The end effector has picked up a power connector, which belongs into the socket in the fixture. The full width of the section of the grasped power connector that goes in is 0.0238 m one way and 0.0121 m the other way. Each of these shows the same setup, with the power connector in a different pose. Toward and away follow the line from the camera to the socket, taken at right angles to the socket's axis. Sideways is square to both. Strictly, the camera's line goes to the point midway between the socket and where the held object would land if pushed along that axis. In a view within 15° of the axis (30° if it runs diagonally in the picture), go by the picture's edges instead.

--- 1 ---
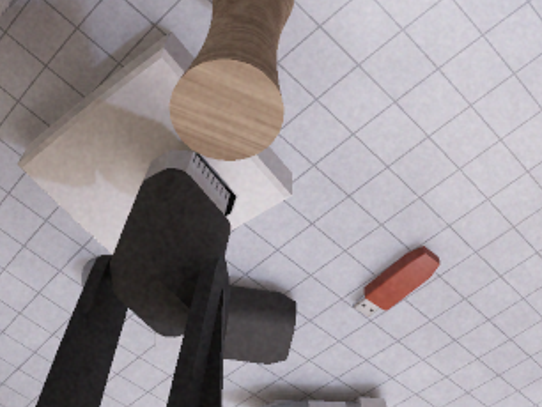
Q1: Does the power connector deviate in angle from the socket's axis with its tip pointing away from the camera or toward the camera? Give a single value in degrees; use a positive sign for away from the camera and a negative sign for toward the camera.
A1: -4
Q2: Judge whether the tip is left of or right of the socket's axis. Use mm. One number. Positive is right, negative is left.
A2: -1.9
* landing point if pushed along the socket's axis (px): (195, 177)

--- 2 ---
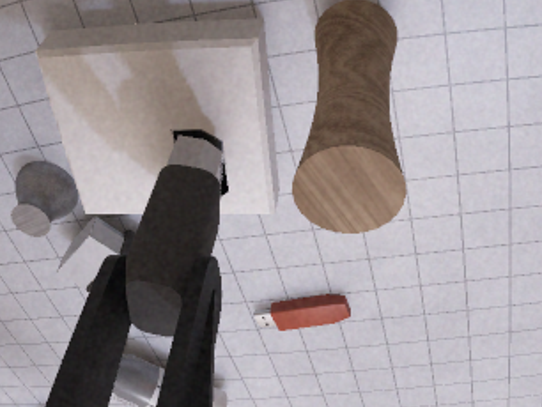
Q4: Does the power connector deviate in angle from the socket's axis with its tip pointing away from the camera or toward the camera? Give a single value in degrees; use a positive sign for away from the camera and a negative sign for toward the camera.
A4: -6
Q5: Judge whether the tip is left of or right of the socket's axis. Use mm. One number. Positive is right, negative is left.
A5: -0.2
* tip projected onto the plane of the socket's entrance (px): (201, 167)

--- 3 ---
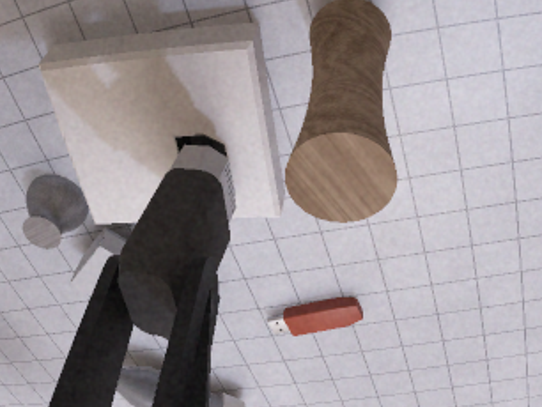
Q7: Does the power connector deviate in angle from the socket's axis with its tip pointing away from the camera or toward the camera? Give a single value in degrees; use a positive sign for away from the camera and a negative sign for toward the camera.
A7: -3
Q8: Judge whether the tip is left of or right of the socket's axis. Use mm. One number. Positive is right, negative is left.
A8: 2.3
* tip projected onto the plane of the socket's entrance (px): (214, 174)

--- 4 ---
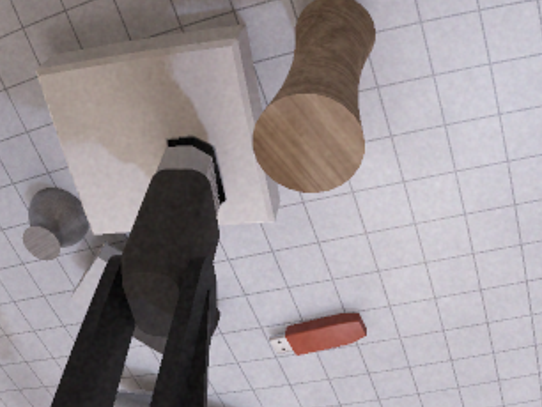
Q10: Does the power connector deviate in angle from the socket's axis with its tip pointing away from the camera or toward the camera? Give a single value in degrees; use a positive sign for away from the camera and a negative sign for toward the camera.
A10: -4
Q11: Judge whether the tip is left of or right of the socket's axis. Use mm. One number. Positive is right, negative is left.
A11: -0.2
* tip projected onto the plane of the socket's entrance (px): (197, 175)

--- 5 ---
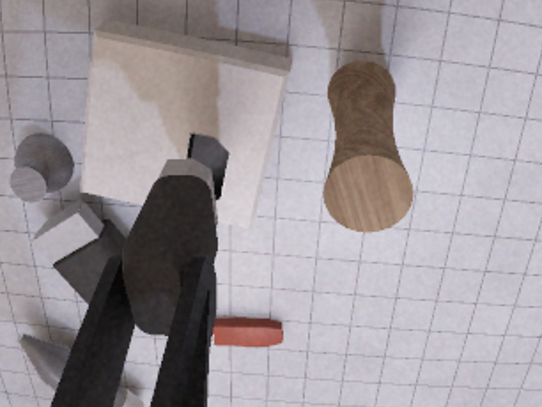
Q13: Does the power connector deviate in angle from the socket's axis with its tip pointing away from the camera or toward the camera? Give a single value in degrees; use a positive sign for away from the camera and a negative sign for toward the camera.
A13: 1
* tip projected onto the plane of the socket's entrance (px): (207, 159)

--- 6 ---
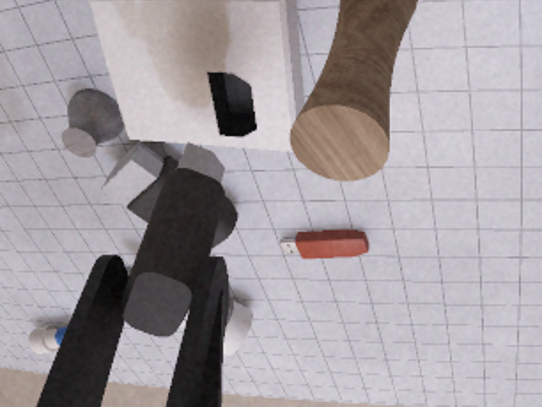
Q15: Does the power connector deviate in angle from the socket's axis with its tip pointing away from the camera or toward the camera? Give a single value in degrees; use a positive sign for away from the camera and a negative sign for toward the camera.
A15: 10
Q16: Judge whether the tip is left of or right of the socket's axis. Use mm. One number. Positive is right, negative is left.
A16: -1.3
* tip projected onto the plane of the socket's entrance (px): (224, 115)

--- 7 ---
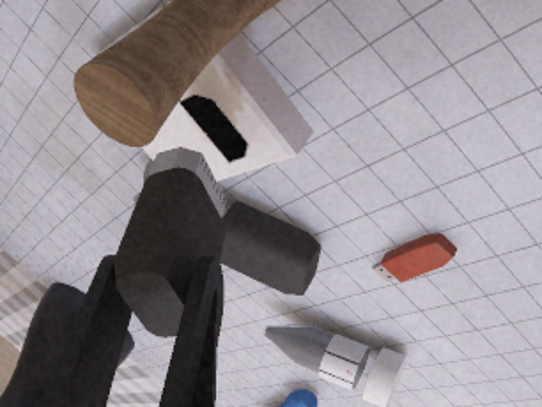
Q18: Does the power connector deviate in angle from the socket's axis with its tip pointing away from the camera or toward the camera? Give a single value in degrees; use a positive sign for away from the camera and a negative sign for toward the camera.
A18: 20
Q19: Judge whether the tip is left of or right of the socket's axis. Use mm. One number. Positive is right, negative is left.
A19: 4.8
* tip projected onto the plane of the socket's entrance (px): (233, 132)

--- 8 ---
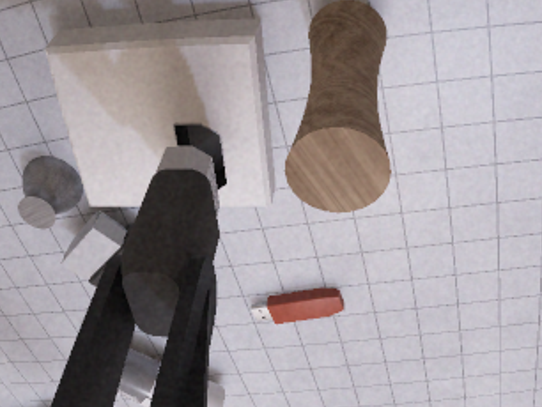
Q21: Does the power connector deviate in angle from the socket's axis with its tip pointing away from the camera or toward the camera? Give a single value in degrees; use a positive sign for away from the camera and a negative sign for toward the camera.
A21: 0
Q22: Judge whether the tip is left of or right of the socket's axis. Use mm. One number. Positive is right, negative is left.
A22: 0.0
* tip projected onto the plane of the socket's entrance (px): (201, 160)
